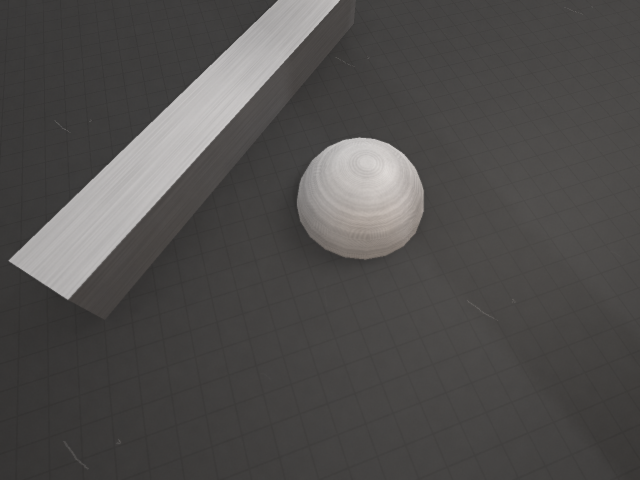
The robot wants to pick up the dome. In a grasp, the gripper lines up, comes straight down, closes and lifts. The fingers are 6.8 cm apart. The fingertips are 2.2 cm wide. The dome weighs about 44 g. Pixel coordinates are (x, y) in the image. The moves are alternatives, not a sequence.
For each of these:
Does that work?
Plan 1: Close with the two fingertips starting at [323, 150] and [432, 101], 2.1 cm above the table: No.
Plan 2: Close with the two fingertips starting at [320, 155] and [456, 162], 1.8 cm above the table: No.
